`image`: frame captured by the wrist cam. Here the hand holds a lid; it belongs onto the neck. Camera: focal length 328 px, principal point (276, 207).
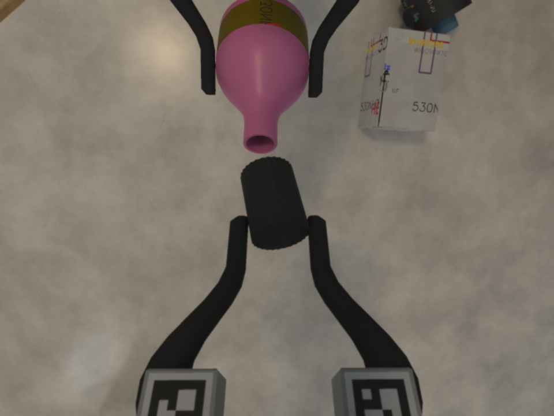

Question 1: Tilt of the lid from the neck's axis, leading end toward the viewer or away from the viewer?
Away

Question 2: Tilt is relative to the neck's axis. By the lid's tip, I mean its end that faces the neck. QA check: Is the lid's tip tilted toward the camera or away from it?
The tip is tilted 7° away from the camera.

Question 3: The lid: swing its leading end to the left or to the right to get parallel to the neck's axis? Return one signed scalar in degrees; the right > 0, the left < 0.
11

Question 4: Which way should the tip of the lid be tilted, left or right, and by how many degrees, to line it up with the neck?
Right, 11 degrees

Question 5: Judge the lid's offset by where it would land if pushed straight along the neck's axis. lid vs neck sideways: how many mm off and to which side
2.8 mm, right

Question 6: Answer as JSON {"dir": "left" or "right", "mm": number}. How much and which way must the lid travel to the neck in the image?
{"dir": "left", "mm": 2.8}

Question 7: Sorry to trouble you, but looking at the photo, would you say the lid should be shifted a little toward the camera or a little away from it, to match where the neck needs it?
away

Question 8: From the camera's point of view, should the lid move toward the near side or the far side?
Toward the far side.

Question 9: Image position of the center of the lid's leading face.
(266, 174)

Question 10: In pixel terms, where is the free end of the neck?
(260, 144)

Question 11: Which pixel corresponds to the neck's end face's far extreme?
(260, 154)

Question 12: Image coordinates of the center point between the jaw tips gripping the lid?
(277, 219)

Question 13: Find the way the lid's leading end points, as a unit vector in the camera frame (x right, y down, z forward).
[-0.20, -0.83, 0.52]

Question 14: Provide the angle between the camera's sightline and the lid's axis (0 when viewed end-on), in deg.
52

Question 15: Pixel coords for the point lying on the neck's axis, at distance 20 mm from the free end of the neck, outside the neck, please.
(258, 188)

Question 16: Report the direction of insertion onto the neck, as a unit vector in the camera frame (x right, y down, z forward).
[0.00, -0.90, 0.43]

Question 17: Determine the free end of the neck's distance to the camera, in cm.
13.2 cm

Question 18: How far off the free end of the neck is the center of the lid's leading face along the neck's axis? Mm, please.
15.7 mm

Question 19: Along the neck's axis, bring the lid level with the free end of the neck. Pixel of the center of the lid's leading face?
(267, 139)

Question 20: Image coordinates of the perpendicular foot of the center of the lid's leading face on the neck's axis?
(259, 178)
